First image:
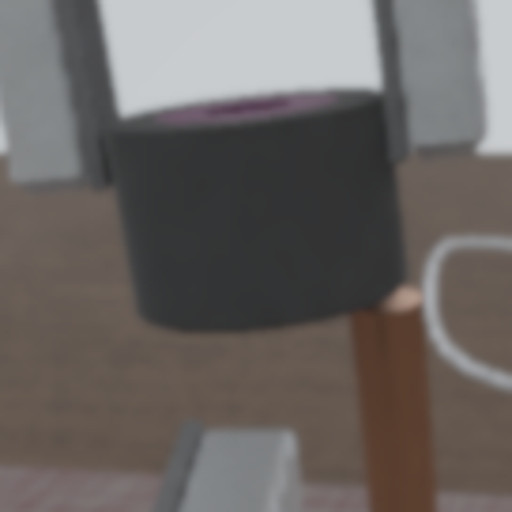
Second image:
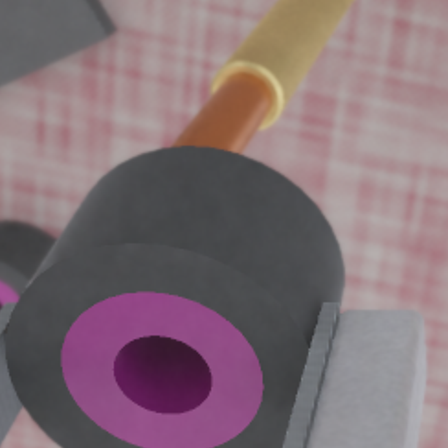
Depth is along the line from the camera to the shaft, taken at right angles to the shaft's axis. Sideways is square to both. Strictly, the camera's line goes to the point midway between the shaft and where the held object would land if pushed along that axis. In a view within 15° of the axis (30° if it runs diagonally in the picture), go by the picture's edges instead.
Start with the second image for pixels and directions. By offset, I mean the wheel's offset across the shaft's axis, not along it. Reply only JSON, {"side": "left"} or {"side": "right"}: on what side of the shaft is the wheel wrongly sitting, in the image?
{"side": "right"}
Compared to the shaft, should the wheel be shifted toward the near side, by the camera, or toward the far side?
Toward the far side, 9.1 mm.
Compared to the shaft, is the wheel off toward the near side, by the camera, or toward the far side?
Toward the near side, 9.1 mm.
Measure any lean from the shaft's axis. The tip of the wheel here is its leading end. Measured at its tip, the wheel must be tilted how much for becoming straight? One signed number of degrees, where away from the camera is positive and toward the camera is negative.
+2°
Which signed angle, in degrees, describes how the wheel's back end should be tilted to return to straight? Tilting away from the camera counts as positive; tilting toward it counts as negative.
-2°
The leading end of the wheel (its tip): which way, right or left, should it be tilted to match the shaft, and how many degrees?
Right, 4°
